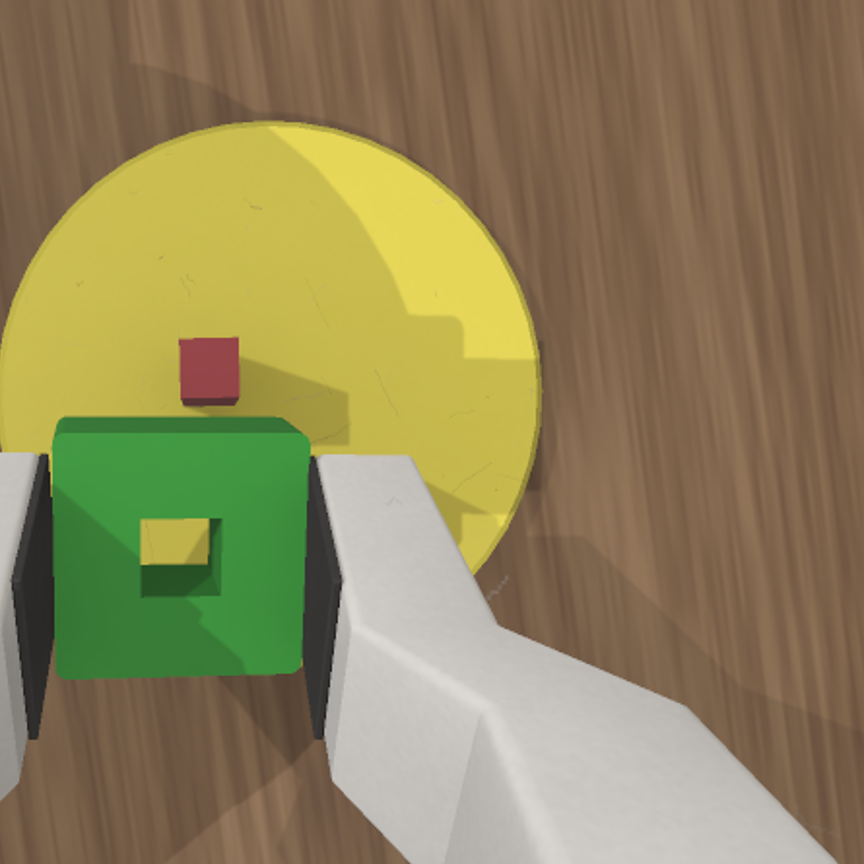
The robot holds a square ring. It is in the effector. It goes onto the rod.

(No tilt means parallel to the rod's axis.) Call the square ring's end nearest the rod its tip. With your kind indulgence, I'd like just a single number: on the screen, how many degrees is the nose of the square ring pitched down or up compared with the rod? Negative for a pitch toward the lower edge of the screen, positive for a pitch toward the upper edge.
+10°
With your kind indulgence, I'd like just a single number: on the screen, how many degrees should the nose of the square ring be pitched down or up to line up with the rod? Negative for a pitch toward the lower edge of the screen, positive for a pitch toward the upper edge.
-10°
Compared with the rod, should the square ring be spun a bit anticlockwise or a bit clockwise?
anticlockwise
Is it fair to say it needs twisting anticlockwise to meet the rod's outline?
Yes
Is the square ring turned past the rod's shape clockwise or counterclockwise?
clockwise
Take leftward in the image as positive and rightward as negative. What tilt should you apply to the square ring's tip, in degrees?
-6°
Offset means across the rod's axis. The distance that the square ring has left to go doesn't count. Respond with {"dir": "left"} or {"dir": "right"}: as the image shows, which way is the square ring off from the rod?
{"dir": "left"}
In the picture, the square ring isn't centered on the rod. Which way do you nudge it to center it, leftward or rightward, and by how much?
Rightward, 4.1 mm
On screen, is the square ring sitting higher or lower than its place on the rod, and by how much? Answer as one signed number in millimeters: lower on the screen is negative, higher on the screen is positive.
-18.0 mm
